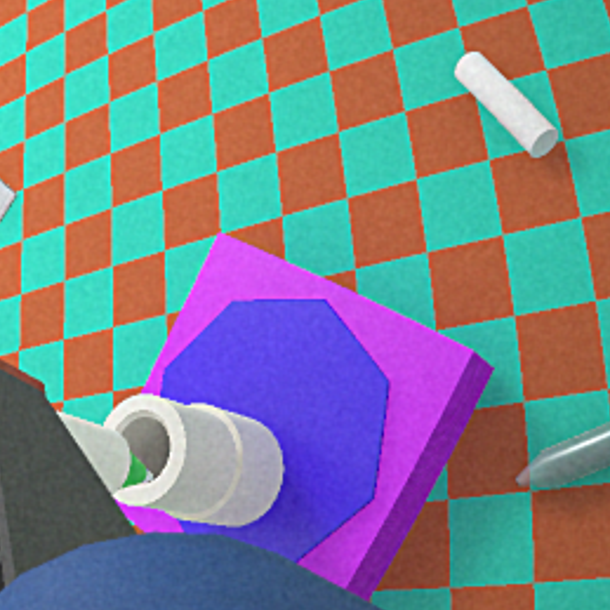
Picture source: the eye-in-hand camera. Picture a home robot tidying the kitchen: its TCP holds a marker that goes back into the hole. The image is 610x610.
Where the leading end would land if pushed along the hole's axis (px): (164, 480)
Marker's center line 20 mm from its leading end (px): (102, 464)
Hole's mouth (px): (139, 449)
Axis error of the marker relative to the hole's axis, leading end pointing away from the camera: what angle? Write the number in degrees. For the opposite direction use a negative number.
2
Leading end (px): (150, 477)
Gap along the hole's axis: 6.4 mm
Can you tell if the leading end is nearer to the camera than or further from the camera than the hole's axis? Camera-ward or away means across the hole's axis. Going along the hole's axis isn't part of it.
Nearer
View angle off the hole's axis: 38 degrees
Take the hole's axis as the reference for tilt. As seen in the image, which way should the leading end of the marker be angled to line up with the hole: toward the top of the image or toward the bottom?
top
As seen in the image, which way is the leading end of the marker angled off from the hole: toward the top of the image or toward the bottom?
bottom
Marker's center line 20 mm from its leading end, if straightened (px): (99, 467)
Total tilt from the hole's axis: 3 degrees
